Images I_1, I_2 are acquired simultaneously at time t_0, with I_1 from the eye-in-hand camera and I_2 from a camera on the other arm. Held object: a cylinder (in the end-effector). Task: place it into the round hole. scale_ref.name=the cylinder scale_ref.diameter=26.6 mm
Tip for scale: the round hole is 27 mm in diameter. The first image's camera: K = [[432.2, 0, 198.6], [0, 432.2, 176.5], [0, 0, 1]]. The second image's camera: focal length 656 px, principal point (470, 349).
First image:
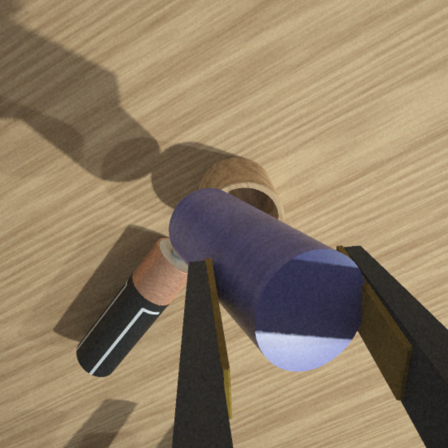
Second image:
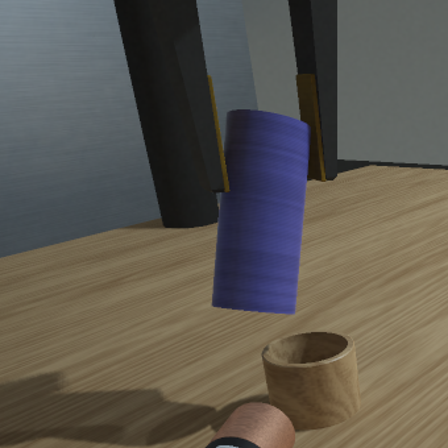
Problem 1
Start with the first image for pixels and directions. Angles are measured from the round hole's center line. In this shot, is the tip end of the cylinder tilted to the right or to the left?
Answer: It's tilted to the left.

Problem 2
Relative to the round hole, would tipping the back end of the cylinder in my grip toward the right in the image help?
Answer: No

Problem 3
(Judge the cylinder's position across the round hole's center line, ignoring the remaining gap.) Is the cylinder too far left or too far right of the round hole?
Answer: left

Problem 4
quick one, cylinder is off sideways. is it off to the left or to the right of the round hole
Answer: to the left

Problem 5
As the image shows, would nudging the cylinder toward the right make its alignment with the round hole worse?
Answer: No

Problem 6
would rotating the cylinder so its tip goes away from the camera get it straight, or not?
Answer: no

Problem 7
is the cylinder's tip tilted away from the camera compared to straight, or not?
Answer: yes

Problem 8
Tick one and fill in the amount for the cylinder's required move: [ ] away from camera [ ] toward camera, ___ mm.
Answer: Away from camera, 9 mm
